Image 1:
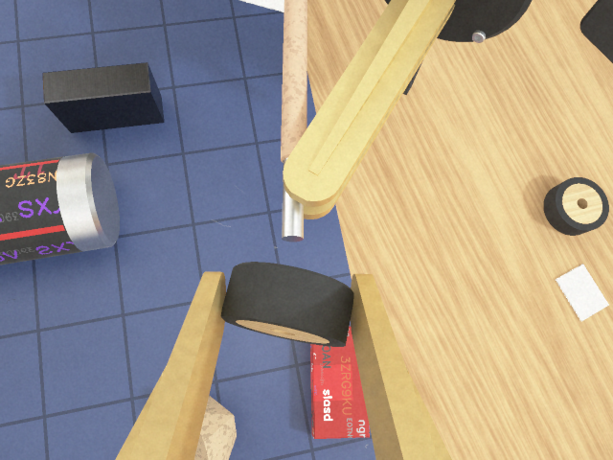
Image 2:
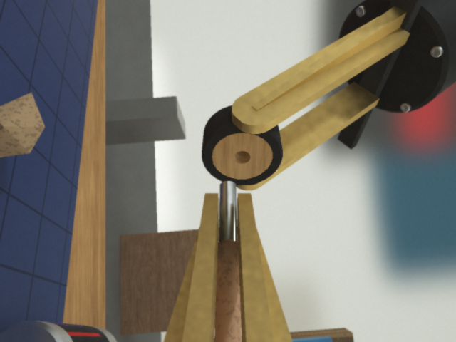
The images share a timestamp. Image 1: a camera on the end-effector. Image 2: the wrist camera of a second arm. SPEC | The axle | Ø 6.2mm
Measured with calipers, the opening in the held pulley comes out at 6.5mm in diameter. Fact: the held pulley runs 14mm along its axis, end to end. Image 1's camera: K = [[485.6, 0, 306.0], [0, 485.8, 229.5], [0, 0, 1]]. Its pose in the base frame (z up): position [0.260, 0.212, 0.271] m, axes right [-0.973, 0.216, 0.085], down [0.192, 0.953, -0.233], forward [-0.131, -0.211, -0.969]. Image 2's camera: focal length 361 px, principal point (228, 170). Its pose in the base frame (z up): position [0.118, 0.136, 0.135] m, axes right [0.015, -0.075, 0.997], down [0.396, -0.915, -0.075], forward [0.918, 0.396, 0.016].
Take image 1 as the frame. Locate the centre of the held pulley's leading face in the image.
(294, 280)
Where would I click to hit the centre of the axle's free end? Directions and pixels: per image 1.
(292, 238)
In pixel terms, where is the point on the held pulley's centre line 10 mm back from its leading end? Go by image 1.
(285, 318)
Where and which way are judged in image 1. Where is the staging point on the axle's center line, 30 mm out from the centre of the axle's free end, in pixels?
(290, 347)
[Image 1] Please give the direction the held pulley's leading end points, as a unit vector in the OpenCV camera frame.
[0.21, -0.93, 0.31]
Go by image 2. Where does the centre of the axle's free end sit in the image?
(228, 185)
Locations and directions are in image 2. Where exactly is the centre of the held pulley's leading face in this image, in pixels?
(242, 157)
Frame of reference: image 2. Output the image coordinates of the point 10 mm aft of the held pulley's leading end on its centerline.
(241, 142)
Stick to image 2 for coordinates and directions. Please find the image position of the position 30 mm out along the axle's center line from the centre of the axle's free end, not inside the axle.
(228, 127)
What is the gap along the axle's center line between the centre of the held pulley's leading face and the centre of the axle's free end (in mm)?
13.2 mm
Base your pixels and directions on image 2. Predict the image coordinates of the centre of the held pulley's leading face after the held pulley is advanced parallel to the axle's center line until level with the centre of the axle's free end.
(243, 184)
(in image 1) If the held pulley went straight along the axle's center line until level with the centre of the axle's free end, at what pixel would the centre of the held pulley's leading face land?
(294, 232)
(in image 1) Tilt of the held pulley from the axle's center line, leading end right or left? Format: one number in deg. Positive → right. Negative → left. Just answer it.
12
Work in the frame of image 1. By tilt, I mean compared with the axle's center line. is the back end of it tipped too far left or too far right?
left
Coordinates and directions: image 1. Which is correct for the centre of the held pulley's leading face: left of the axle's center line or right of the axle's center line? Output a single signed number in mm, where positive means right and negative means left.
0.6
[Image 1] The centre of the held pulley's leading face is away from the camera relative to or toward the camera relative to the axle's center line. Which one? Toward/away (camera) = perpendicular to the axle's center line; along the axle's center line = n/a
toward
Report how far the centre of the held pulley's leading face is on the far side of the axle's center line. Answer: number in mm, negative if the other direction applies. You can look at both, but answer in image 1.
-5.7
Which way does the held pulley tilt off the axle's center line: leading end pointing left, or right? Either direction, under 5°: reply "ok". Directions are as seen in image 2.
ok
